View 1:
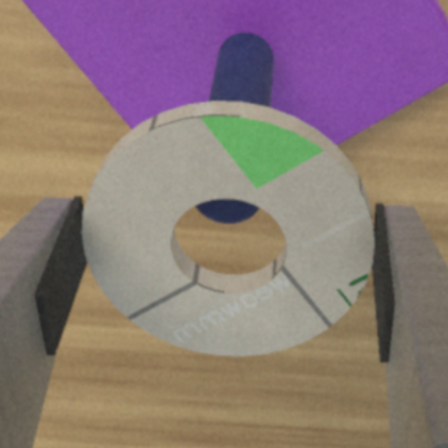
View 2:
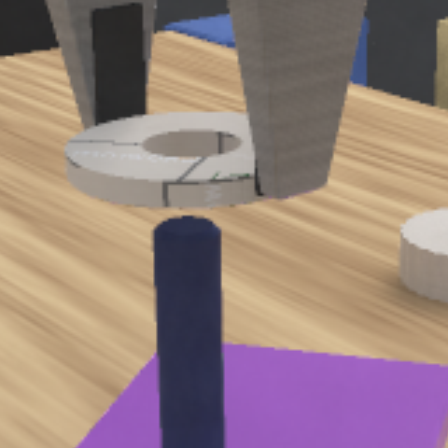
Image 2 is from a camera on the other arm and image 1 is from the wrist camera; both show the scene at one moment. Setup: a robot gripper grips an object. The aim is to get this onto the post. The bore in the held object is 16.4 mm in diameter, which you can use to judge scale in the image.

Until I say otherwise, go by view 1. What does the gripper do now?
It's lined up and straight, so guide it straight on.
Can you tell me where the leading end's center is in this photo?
(231, 229)
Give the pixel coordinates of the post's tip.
(226, 197)
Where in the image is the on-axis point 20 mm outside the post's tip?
(215, 275)
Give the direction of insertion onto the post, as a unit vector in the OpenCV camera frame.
[0.01, -0.60, 0.80]
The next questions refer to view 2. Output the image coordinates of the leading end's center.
(192, 170)
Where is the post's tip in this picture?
(186, 224)
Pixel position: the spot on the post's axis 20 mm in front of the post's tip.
(182, 107)
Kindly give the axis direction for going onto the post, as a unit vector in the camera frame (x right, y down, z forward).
[0.01, 0.93, 0.37]
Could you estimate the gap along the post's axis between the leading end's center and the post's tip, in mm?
9.6 mm
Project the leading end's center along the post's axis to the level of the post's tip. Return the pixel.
(194, 226)
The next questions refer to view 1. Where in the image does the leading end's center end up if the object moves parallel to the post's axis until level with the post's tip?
(235, 194)
